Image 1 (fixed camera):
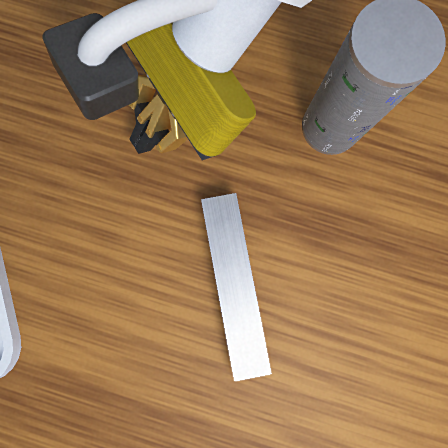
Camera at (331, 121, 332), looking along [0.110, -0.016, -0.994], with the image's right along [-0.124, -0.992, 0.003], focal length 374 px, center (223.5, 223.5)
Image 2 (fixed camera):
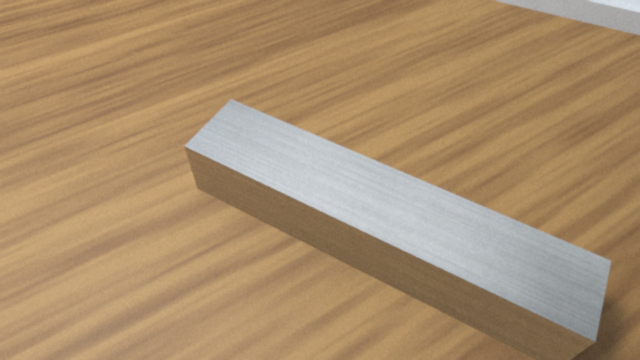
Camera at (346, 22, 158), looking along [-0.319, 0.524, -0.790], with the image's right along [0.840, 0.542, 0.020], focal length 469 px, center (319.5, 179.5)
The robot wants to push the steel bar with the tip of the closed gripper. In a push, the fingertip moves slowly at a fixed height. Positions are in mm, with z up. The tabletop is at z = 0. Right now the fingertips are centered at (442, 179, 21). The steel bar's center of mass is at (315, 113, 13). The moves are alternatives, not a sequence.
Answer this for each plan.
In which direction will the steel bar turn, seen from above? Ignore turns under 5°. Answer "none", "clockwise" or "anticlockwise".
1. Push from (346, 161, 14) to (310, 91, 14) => clockwise
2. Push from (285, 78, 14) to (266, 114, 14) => clockwise
